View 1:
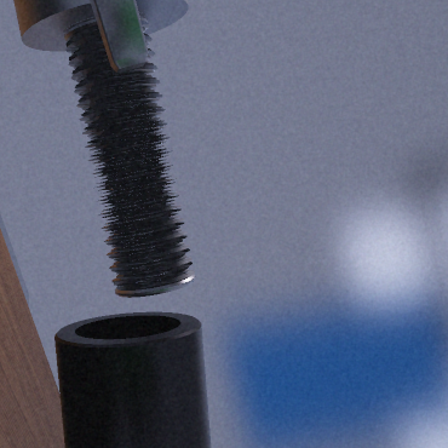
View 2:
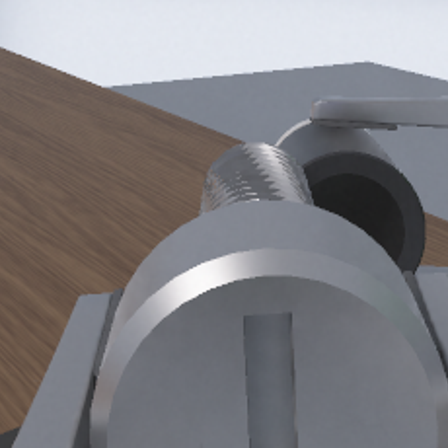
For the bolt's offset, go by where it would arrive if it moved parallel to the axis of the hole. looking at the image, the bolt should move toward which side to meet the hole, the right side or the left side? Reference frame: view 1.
the left side

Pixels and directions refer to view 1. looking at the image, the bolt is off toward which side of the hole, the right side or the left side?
the right side

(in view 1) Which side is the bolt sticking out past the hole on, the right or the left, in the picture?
right

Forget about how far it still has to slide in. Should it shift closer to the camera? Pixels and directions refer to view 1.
Yes

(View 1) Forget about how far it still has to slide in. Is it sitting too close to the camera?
No

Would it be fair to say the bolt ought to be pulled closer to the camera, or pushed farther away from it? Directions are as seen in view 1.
pulled

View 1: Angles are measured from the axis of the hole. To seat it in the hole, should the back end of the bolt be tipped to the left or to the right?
right

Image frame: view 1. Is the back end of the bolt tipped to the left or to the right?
left

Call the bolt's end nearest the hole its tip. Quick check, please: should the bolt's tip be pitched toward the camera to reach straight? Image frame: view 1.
Yes

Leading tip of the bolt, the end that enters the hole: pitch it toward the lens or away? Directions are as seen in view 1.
Toward the lens

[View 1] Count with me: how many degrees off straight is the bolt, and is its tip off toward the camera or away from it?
2 degrees, away from the camera.
